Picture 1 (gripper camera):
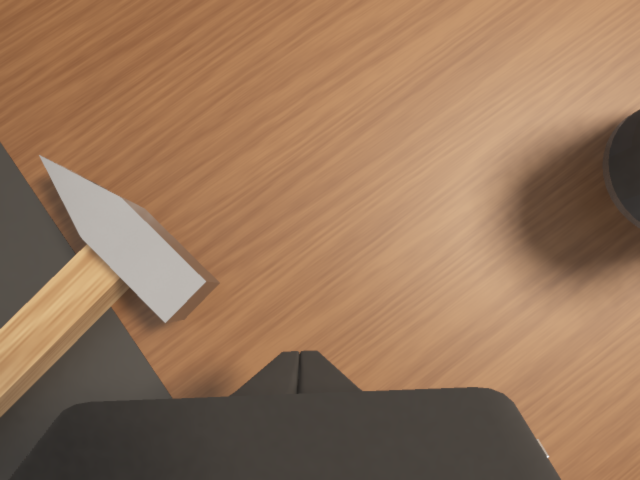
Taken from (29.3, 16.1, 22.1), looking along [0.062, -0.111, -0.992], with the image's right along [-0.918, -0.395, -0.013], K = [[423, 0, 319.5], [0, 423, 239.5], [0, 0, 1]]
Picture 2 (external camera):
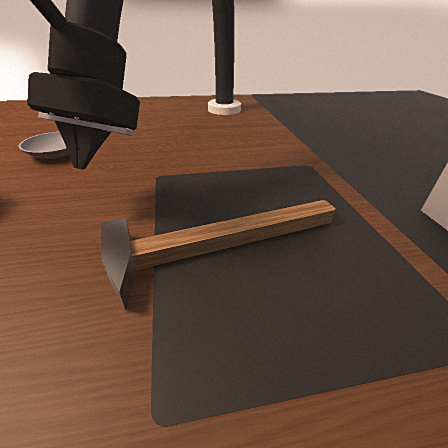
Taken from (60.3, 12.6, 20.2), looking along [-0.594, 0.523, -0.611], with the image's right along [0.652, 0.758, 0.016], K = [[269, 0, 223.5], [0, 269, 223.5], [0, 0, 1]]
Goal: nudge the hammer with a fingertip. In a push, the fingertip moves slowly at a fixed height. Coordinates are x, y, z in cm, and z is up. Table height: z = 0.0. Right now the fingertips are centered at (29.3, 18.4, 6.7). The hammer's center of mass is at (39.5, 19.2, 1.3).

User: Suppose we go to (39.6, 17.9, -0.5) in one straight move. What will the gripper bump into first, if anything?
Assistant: The hammer
